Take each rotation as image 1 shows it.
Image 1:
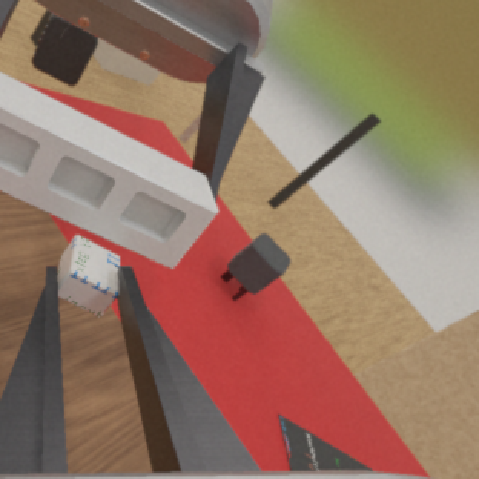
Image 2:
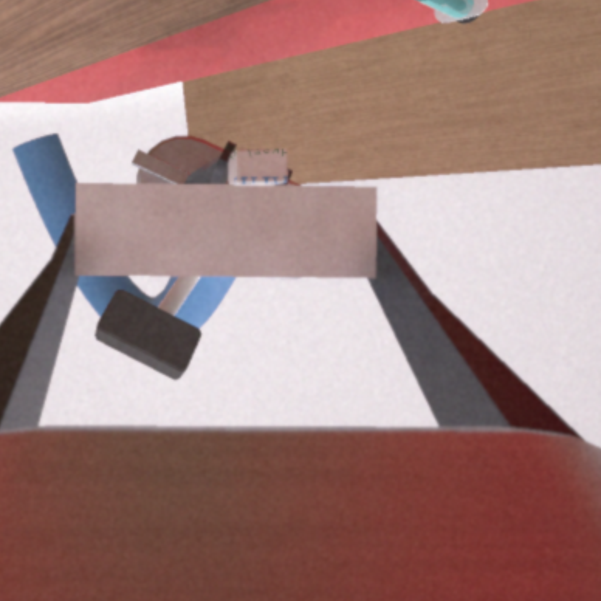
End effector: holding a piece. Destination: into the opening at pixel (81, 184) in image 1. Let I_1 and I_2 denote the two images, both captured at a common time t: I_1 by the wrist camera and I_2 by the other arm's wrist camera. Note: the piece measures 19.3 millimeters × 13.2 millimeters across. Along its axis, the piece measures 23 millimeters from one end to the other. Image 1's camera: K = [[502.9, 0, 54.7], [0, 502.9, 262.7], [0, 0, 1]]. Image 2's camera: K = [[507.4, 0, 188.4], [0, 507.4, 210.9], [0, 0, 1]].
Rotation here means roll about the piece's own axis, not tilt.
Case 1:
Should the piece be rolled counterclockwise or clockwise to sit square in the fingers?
counterclockwise

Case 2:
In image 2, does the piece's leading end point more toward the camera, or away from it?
toward
